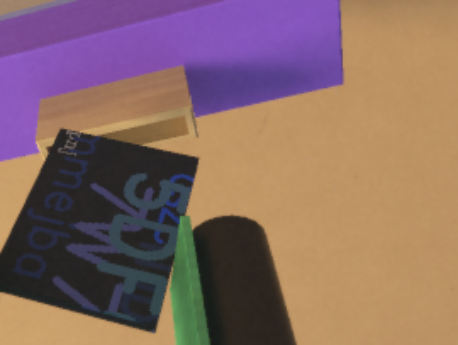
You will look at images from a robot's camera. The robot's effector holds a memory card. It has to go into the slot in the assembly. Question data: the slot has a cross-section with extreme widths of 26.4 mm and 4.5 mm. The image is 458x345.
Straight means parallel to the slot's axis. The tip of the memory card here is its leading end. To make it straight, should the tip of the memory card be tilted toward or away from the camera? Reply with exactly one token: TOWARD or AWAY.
AWAY
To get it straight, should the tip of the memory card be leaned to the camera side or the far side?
Lean it 4.6° to the far side.
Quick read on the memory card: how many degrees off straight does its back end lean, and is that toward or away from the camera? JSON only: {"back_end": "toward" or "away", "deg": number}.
{"back_end": "away", "deg": 4.6}
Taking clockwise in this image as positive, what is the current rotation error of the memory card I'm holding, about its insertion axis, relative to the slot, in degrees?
+17.2°
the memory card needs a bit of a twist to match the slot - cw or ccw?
ccw
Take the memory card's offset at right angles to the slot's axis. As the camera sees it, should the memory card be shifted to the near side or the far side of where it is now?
the far side
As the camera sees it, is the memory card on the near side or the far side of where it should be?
the near side
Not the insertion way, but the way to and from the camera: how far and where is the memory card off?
5.7 mm too close to the camera
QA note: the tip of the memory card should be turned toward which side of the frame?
Left
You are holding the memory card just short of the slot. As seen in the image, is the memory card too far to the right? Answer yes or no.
Yes
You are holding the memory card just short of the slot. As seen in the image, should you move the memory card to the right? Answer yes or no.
No
